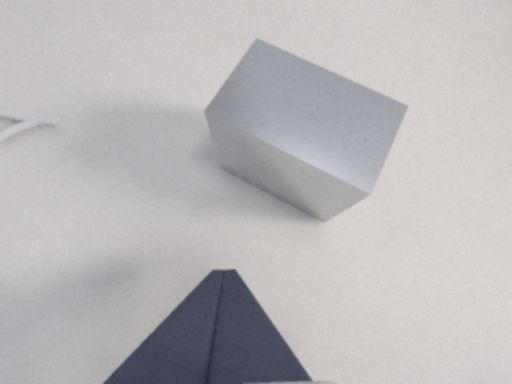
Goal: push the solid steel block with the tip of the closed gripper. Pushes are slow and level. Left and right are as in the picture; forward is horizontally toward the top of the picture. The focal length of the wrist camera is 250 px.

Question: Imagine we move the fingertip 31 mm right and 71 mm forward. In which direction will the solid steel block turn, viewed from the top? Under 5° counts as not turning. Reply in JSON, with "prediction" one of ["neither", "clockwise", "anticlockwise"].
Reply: {"prediction": "clockwise"}

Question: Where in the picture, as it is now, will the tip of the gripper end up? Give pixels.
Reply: (293, 121)

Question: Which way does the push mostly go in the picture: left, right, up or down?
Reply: up

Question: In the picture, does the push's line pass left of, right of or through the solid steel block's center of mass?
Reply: Left of it
